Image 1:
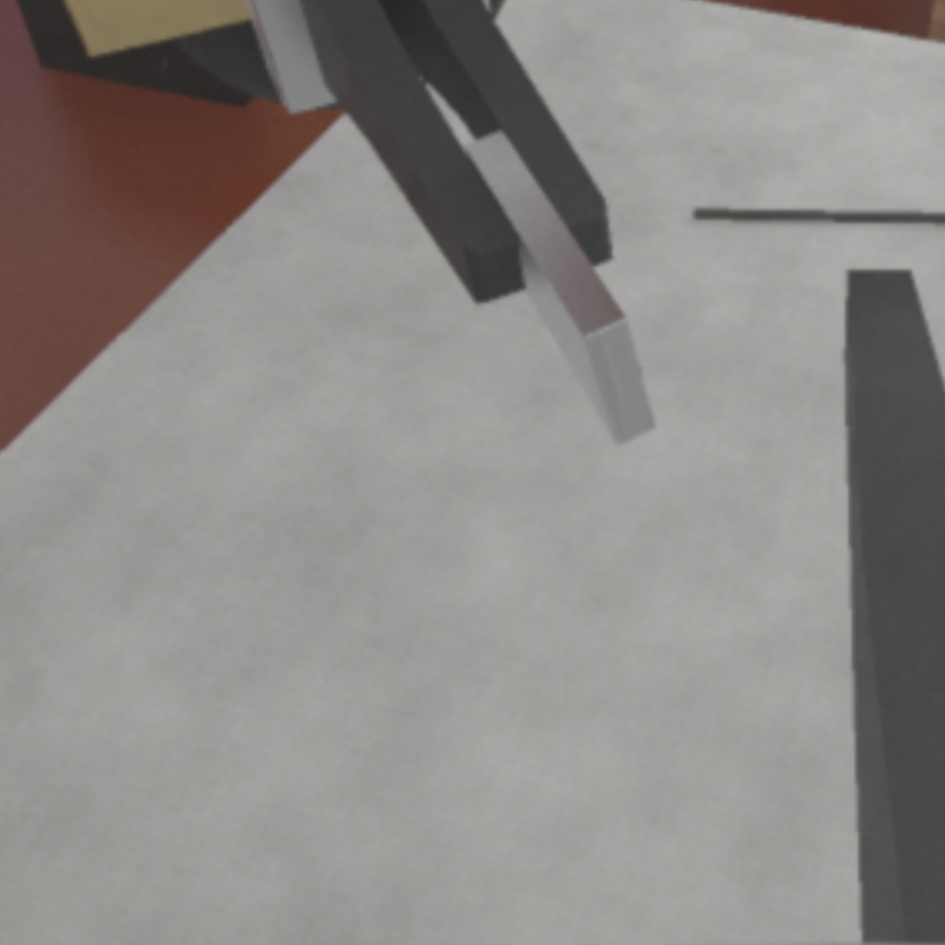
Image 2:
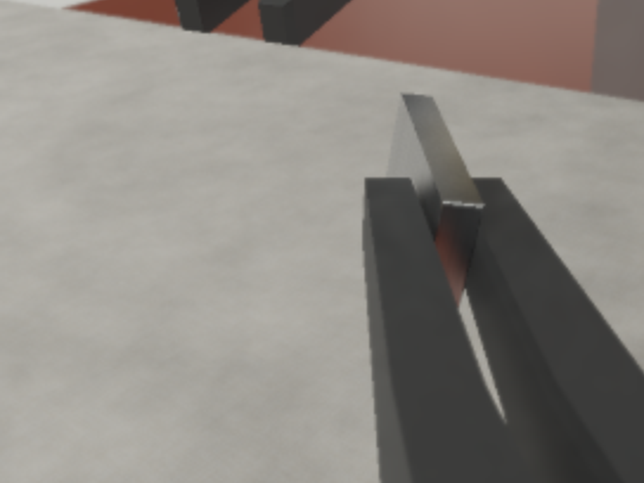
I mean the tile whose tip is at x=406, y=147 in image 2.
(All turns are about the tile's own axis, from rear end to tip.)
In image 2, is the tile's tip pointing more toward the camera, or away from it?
away

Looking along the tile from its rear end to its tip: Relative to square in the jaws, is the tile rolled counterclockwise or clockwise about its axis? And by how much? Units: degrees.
clockwise, 6 degrees

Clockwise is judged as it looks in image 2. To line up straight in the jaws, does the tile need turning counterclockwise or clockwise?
counterclockwise

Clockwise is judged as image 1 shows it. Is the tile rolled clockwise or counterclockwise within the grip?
counterclockwise

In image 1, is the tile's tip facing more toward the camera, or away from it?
toward
